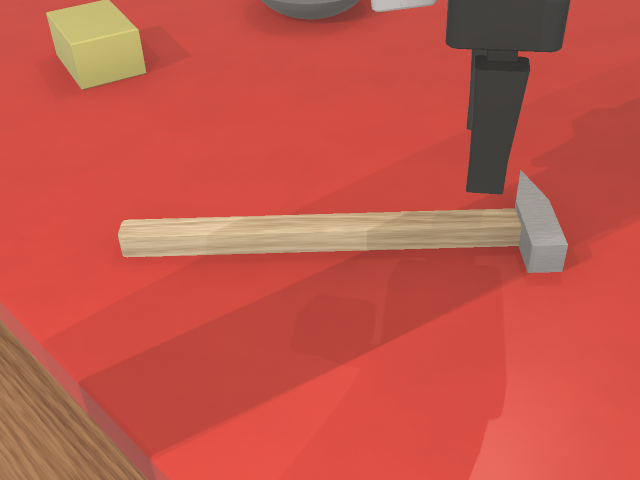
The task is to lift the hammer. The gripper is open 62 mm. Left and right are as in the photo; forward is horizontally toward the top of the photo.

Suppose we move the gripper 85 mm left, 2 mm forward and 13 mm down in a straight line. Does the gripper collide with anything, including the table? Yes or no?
No
